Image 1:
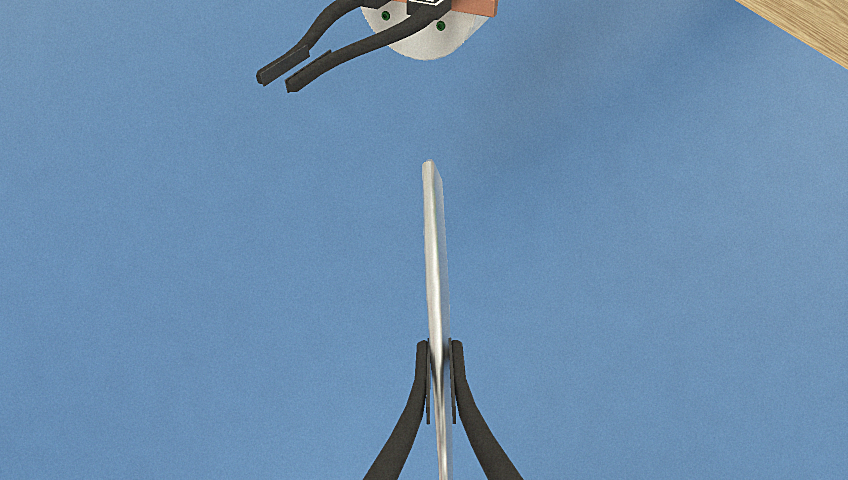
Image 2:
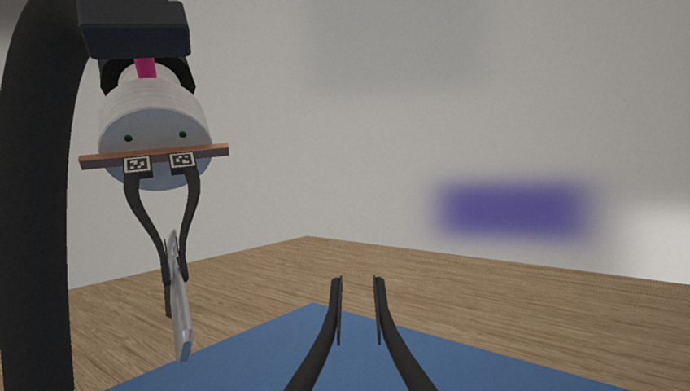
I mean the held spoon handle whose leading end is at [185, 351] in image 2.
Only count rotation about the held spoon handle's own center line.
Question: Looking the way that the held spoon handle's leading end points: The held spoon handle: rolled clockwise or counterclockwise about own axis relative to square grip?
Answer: counterclockwise

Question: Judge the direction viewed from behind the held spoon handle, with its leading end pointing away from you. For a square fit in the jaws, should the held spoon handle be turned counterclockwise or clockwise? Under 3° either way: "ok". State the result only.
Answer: clockwise
